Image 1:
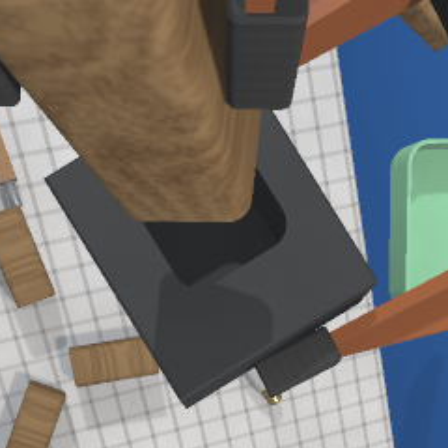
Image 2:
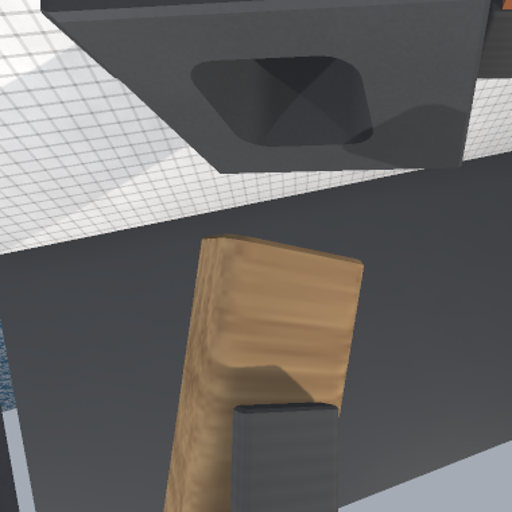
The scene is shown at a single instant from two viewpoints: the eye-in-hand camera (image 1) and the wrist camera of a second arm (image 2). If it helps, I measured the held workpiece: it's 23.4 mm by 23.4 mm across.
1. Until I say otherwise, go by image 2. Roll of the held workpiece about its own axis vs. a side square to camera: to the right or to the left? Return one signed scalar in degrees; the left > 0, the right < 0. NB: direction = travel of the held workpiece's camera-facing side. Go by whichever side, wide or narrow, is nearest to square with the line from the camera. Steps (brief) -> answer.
Across its leading end, its midline runs from (216, 234) to (338, 259)
Square to the camera, that would run from (215, 235) to (344, 259)
So it's rolled about 19° to the right
Final answer: -19

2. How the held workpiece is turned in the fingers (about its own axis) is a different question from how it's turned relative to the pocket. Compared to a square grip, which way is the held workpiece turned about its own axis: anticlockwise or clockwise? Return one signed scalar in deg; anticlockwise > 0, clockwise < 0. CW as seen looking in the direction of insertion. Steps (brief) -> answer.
Across its leading end, its midline runs from (216, 234) to (338, 259)
Square in the fingers, that would run from (215, 235) to (340, 259)
So it's rolled about 6° clockwise
Final answer: -6

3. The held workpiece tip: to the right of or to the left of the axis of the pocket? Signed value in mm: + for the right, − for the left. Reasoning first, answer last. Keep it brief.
Leading end at (282, 248), pocket at (291, 109)
Gap along the axis ≈ 24.1 mm
Pushed straight in, it lands at (285, 115)
Its miss has a component of 5.5 px to the left
Scale that way ≈ 5.86 px/mm
Offset = 5.5 / 5.86 = 0.9 mm
Final answer: -0.9

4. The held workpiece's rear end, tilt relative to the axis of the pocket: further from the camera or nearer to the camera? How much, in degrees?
11° further

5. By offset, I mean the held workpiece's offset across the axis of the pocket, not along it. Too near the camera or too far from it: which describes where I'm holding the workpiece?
Too far from it.

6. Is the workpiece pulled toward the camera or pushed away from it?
pushed
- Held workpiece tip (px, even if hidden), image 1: (191, 158)
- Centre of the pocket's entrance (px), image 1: (210, 212)
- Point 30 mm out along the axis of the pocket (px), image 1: (205, 144)
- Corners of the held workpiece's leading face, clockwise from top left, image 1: (140, 100), (259, 97), (246, 220), (126, 218)
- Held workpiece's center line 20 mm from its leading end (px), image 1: (156, 87)
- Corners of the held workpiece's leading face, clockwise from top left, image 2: (203, 236), (233, 233), (367, 261), (315, 258)
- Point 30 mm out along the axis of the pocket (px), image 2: (286, 279)
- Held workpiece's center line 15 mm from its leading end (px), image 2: (269, 333)
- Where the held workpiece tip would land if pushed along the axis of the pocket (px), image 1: (198, 210)

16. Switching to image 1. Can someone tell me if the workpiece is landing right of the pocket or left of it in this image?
It's landing left of it.
